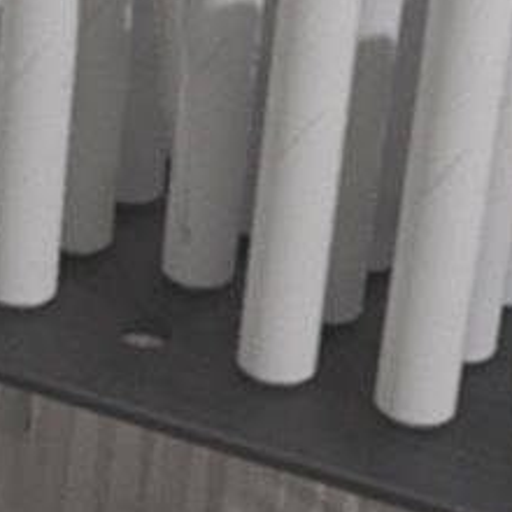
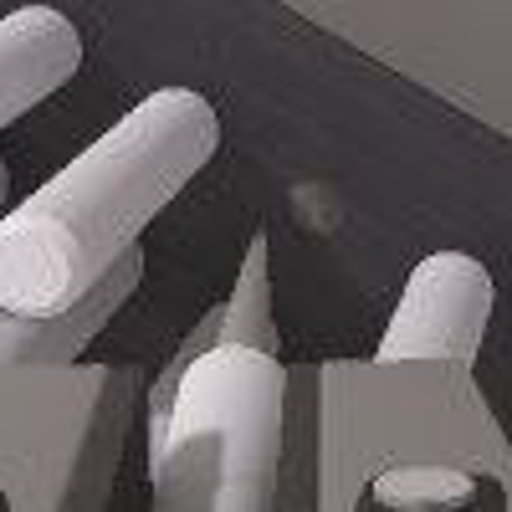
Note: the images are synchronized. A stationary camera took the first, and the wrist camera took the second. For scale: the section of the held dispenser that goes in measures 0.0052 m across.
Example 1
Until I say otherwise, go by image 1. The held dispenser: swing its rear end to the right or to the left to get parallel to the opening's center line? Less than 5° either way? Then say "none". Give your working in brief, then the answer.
Tip at [184, 242]
20 mm back along its center line: [173, 73]
If it were straight, that would be at [202, 69]
The difference has a component of 28.1 px to the left
At about 9.67 px/mm, that's 28.1 / 9.67 = 2.9 mm
Its rear end leans asin(2.9 / 20) = 8° that way, so its tip points to the right
Answer: right
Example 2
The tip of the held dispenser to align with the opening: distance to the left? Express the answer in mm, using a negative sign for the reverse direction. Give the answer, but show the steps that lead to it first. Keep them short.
Tip at [184, 242], opening at [143, 332]
Gap along the axis ≈ 11.0 mm
Pushed straight in, it lands at [175, 333]
Its miss has a component of 31.2 px to the right
Scale that way ≈ 9.26 px/mm
Offset = 31.2 / 9.26 = 3.4 mm
Answer: 3.4
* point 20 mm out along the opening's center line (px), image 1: [160, 164]
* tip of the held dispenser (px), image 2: [259, 236]
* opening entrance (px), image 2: [315, 209]
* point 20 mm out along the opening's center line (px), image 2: [278, 263]
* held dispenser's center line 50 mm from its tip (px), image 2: [237, 392]
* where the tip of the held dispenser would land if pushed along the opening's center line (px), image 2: [280, 207]
